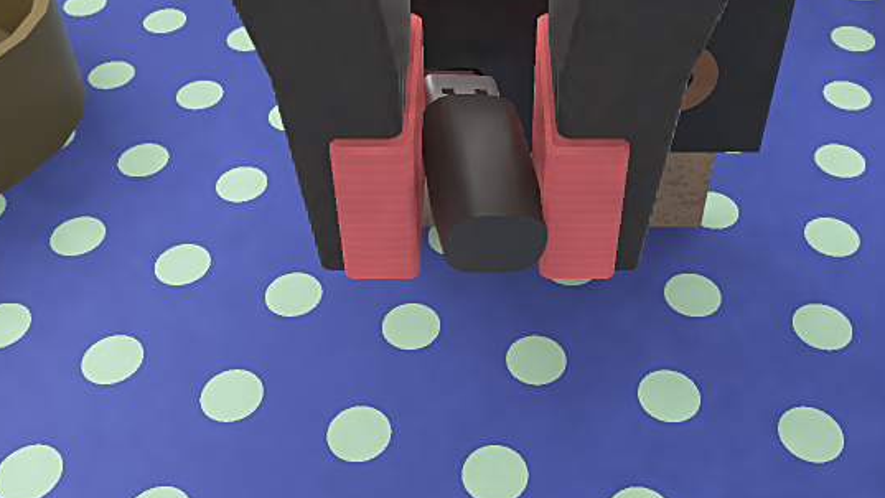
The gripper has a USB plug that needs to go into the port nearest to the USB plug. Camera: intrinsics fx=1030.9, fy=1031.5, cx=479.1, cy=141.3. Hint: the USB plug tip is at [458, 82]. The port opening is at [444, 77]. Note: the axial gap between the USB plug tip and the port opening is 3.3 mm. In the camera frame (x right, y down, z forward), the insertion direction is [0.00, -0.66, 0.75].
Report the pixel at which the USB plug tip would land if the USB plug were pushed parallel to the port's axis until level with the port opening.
[459, 64]
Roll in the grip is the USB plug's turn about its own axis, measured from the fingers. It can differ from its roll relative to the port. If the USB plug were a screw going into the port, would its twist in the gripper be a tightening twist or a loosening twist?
It would be a tightening twist of 9 degrees.
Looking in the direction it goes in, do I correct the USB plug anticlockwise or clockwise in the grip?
anticlockwise
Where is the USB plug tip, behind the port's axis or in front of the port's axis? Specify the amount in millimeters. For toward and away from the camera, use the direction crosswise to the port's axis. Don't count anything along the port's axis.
In front, 2 mm
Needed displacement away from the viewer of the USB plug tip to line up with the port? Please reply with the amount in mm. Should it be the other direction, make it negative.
2
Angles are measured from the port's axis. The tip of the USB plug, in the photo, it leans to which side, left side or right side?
left
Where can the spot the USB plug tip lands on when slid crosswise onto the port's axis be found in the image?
[444, 95]
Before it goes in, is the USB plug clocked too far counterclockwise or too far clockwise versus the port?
clockwise
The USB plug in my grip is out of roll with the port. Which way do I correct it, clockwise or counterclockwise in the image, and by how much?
Counterclockwise, by 9°.
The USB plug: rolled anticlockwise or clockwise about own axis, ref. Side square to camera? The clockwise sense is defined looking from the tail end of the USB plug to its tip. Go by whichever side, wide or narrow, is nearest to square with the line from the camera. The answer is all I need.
Clockwise
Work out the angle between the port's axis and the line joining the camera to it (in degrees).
38 degrees
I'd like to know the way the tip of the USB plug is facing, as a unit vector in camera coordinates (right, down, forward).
[-0.15, -0.65, 0.75]
